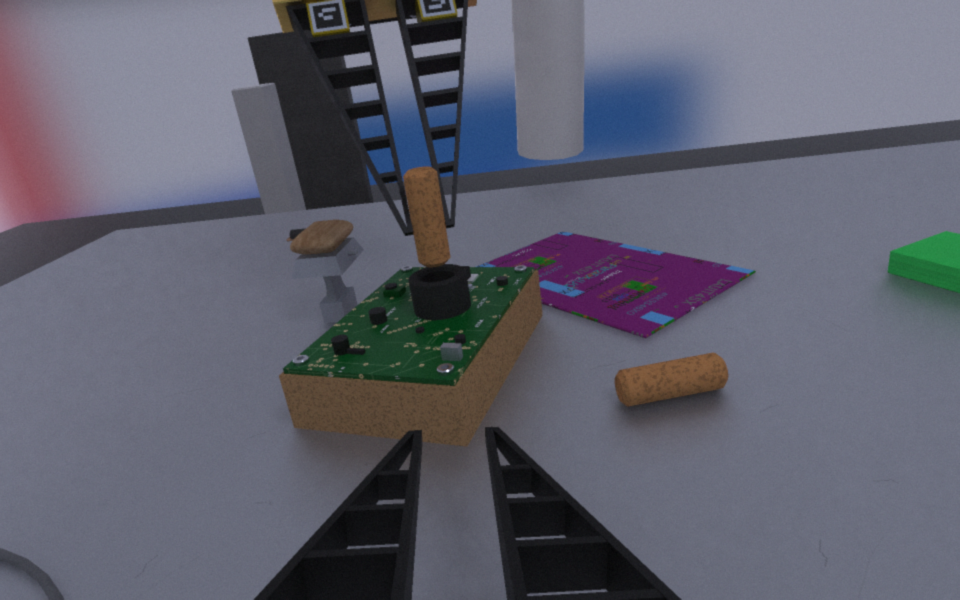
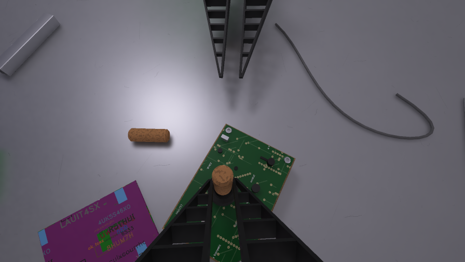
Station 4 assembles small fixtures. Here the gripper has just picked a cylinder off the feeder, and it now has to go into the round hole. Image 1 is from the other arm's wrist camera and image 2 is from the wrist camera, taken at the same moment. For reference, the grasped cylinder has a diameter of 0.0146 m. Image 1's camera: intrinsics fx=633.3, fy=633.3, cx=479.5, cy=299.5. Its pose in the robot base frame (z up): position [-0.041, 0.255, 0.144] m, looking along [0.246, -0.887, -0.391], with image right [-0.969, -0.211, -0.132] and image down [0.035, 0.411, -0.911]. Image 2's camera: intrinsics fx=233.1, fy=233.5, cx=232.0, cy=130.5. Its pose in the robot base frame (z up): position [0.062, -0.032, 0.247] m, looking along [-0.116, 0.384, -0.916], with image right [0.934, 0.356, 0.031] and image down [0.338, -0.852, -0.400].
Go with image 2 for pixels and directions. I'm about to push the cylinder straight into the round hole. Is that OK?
Yes. It's lined up and straight, so push it straight in.
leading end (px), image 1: [435, 263]
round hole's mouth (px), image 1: [437, 274]
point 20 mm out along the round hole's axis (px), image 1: [429, 232]
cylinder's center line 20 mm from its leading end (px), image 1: [427, 220]
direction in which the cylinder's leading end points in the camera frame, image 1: [0.13, 0.91, 0.39]
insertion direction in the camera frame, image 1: [0.13, 0.91, 0.39]
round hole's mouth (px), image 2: [223, 187]
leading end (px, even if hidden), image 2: [223, 186]
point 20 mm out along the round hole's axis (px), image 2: [222, 183]
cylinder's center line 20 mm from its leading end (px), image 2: [222, 181]
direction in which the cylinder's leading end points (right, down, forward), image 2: [-0.03, 0.40, 0.92]
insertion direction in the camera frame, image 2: [-0.03, 0.40, 0.92]
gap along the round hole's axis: 5.6 mm
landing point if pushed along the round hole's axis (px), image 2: [223, 187]
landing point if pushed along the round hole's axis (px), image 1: [437, 274]
